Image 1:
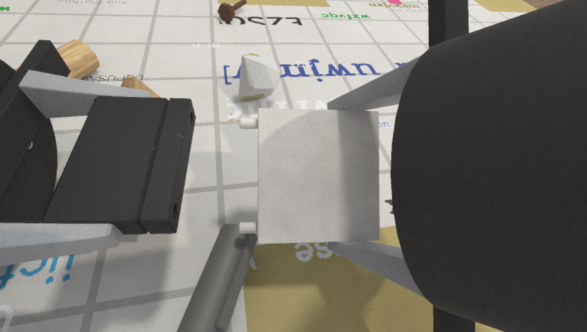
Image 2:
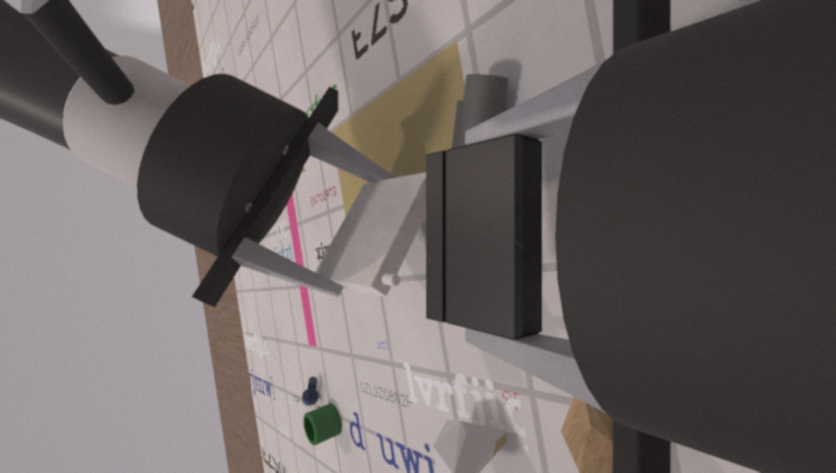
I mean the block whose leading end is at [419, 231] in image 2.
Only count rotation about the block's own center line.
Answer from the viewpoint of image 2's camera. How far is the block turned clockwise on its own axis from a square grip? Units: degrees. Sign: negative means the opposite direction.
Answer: 0
